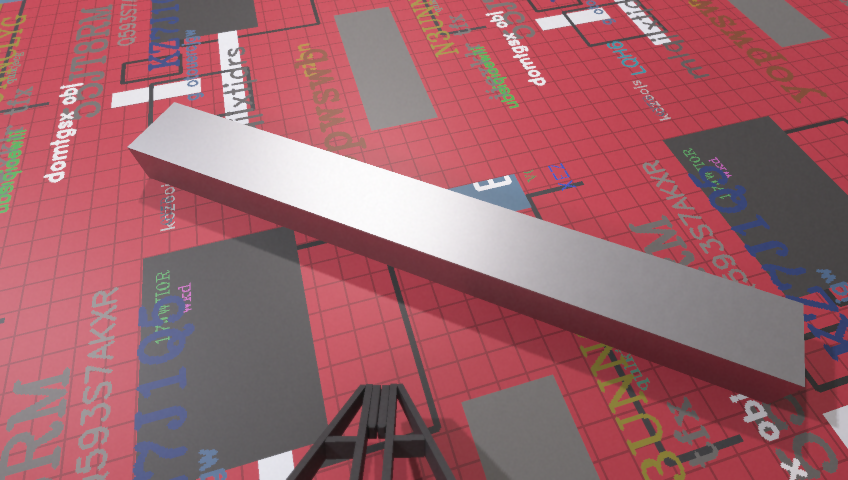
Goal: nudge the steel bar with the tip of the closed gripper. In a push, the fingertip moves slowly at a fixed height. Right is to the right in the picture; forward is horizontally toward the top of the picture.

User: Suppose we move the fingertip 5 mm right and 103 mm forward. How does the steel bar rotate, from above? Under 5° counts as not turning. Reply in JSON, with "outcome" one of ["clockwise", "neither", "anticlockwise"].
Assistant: {"outcome": "clockwise"}
